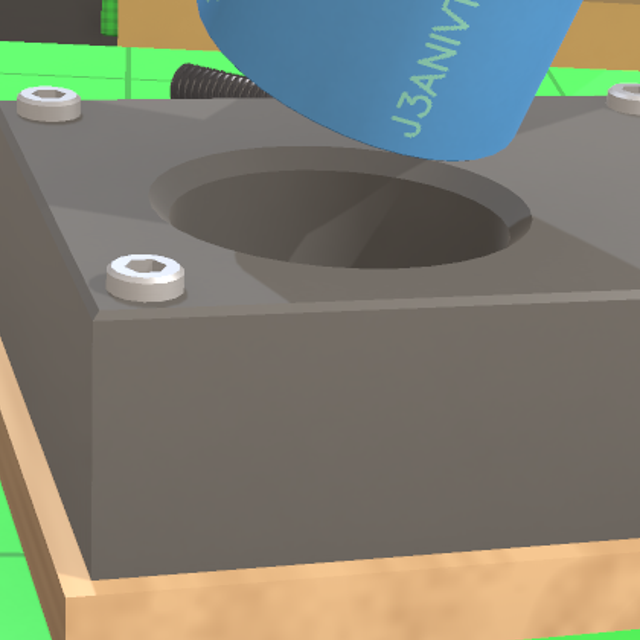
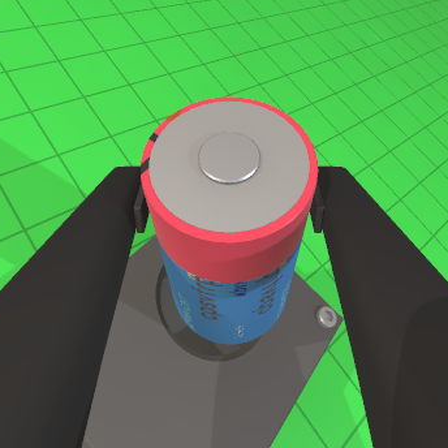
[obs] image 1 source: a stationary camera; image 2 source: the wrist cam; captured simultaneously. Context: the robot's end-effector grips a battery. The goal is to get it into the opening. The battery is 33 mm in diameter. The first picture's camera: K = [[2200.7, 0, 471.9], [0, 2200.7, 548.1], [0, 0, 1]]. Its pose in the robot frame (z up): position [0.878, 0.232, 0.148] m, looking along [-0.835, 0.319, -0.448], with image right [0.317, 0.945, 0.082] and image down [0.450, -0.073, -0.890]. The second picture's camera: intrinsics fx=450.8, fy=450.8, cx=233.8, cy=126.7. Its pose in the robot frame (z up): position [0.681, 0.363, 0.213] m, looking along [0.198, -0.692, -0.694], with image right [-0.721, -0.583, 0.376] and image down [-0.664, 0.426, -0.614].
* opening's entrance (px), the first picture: (341, 202)
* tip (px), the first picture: (359, 61)
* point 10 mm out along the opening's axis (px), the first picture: (347, 102)
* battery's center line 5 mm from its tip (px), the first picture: (379, 16)
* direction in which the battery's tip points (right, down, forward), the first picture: [-0.40, 0.72, 0.56]
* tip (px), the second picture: (230, 283)
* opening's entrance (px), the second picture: (214, 295)
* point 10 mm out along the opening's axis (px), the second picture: (226, 283)
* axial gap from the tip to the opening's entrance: 14 mm
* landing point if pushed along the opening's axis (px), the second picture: (214, 300)
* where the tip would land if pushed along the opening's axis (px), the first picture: (350, 200)

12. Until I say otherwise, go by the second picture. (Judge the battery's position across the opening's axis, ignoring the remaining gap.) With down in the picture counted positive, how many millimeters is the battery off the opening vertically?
1 mm

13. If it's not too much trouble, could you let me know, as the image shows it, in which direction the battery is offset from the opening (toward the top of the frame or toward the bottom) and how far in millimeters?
Toward the bottom of the frame, 1 mm

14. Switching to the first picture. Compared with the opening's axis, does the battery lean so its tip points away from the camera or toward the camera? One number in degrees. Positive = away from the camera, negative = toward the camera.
12

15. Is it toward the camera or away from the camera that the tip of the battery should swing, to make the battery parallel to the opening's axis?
toward

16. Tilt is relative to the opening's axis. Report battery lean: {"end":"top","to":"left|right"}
{"end":"top","to":"right"}

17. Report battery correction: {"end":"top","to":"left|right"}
{"end":"top","to":"left"}

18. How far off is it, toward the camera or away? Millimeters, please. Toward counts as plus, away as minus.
-1 mm

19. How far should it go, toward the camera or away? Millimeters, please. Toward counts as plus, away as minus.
+1 mm
